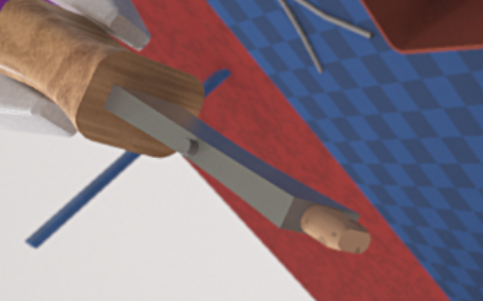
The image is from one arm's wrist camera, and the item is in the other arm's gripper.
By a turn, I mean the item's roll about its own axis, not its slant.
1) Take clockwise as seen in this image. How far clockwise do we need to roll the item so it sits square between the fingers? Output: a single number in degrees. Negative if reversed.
+15

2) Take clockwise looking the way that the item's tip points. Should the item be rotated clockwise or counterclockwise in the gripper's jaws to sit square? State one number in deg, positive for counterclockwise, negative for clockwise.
+15

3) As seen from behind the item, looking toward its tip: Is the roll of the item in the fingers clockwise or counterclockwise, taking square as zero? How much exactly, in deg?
clockwise, 15°
